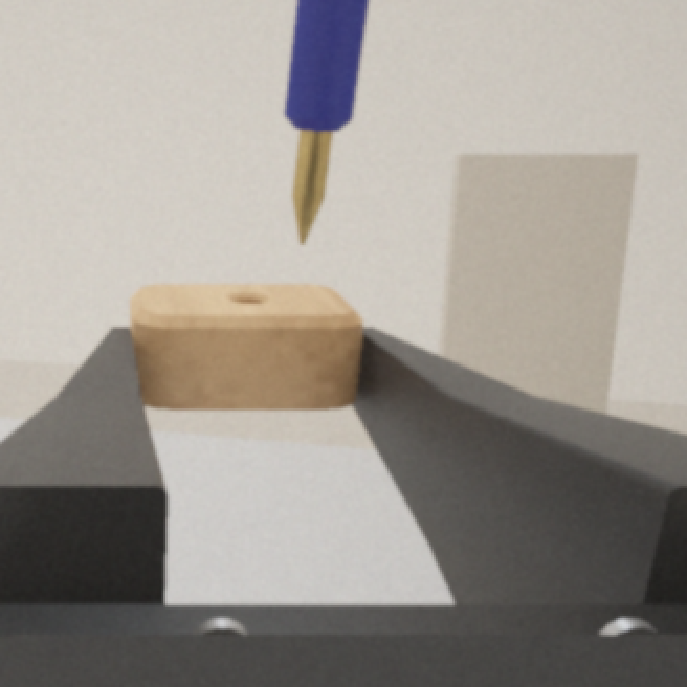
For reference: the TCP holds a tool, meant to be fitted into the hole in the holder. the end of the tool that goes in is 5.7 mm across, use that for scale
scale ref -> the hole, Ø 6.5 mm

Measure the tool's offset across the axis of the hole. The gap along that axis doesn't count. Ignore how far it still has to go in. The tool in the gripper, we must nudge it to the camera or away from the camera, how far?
Away from the camera, 7 mm.
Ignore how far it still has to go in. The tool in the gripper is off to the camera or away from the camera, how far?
To the camera, 7 mm.
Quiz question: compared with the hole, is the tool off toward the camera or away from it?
Toward it
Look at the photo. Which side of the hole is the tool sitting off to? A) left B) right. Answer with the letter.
B
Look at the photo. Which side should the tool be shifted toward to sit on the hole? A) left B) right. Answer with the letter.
A
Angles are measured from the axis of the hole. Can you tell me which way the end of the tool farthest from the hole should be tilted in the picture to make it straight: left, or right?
Left
